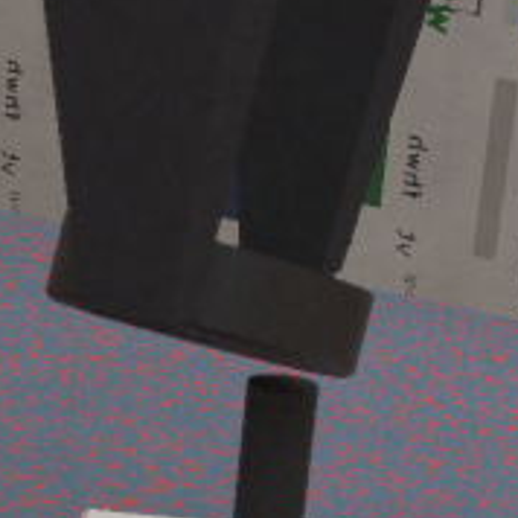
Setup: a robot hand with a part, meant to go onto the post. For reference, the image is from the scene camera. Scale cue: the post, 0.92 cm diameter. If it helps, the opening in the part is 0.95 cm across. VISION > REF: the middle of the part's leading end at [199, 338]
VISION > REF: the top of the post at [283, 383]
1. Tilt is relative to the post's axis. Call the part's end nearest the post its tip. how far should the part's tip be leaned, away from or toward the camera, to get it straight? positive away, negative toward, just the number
+16.9°
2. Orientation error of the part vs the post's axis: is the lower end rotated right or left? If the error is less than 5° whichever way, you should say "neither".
Left
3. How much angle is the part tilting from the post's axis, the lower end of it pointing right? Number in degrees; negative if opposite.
-8.8
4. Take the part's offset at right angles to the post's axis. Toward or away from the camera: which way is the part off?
Toward the camera
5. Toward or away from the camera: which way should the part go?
Away from the camera
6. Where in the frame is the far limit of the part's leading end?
[194, 343]
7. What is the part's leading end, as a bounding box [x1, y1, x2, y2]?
[44, 296, 352, 380]
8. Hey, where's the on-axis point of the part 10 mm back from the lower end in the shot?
[219, 259]
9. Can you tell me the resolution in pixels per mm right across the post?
7.9
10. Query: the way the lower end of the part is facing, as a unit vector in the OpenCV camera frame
[-0.26, 0.97, 0.05]
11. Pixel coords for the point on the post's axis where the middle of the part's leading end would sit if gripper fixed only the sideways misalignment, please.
[288, 328]
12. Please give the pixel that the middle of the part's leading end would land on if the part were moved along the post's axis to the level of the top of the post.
[193, 395]
